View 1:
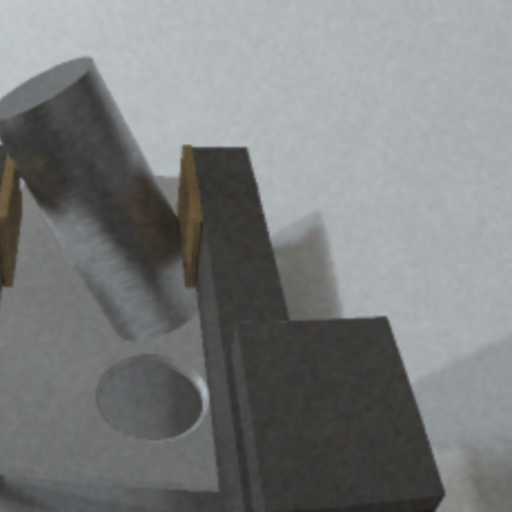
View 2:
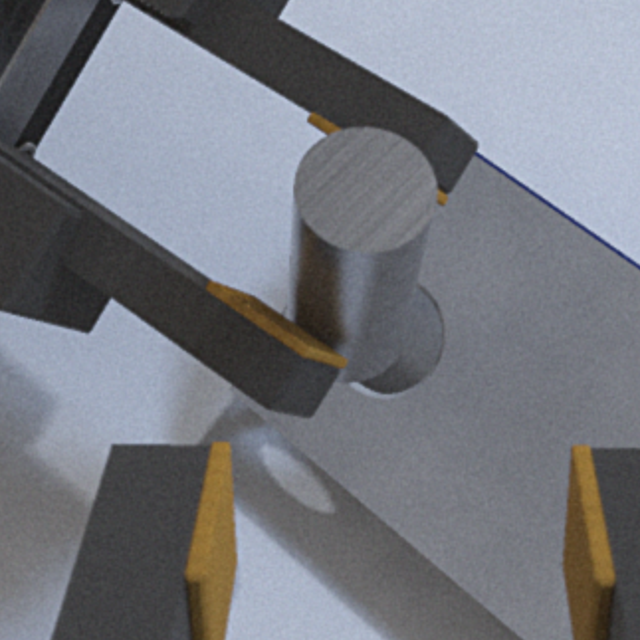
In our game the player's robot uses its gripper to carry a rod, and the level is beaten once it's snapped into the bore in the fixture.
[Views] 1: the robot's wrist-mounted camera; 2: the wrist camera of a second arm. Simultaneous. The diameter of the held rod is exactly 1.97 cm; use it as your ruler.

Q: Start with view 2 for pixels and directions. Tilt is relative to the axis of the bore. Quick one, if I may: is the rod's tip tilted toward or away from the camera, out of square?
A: Away
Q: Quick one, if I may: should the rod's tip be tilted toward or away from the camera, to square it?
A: Toward
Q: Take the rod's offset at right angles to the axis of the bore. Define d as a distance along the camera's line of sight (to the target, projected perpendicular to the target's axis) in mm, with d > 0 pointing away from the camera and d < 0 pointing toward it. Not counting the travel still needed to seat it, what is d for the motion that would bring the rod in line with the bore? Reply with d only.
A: 3
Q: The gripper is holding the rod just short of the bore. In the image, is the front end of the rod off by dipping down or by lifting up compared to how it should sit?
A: down
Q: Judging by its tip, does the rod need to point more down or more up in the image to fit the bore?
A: up
